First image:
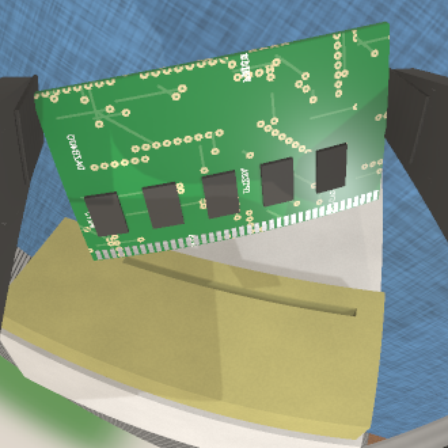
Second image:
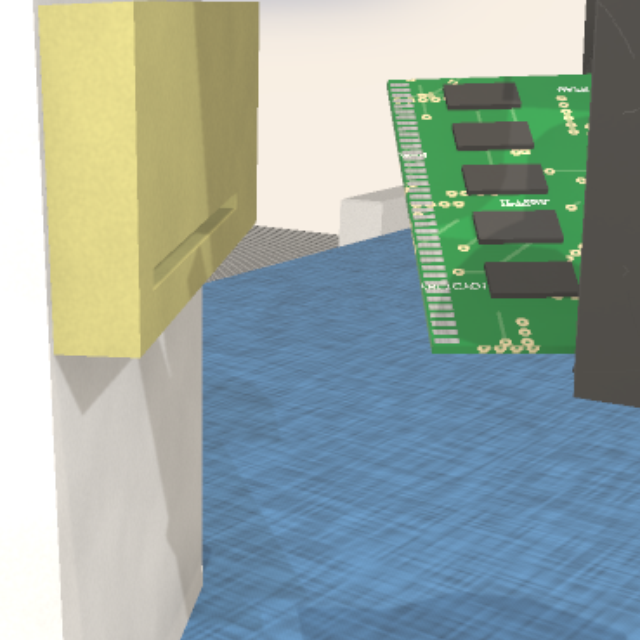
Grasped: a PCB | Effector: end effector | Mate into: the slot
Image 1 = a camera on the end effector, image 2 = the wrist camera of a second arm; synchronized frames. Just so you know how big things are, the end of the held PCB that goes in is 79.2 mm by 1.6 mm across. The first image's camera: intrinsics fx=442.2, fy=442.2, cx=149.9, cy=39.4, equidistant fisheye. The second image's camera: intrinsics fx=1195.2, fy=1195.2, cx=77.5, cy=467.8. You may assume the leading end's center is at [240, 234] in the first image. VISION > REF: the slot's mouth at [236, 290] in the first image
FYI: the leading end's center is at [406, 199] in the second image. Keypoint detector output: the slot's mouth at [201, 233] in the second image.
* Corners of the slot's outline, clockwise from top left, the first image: [126, 255], [356, 308], [355, 316], [122, 262]
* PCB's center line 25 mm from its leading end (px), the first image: [231, 161]
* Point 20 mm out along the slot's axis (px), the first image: [242, 253]
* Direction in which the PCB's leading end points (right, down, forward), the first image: [0.19, 0.92, 0.34]
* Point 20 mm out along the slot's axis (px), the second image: [313, 234]
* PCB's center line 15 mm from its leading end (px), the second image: [496, 197]
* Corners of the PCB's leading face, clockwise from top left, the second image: [388, 84], [431, 338], [430, 346], [387, 92]
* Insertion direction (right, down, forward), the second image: [-0.96, -0.06, 0.27]
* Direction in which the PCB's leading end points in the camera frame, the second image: [-0.99, -0.01, 0.12]
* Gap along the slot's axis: 35.7 mm
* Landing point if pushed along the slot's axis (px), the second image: [202, 198]
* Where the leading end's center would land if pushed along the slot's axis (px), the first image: [230, 304]
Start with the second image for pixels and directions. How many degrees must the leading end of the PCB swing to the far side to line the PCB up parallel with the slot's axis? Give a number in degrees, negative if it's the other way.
9.1
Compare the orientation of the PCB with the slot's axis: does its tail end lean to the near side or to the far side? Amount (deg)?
Far side, 9.1°
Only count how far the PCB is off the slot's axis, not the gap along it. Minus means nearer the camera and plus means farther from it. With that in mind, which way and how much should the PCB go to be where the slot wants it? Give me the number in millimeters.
+0.8 mm
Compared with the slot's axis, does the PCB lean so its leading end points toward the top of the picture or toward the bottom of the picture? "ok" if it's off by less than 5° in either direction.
ok
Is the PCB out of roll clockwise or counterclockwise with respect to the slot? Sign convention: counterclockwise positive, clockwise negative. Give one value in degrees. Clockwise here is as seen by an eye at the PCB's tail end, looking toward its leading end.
25.6
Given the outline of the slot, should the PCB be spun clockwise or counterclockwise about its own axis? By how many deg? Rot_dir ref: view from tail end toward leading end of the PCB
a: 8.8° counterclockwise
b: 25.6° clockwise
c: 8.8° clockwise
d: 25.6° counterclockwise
b
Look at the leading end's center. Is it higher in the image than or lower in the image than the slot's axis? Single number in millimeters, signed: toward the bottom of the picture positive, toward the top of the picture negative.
-6.1
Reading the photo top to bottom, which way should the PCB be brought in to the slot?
Toward the bottom
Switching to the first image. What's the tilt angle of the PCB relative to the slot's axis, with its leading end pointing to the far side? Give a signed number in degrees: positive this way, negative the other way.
-1.6
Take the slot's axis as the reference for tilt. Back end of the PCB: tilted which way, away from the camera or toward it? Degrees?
Away from the camera, 1.6°
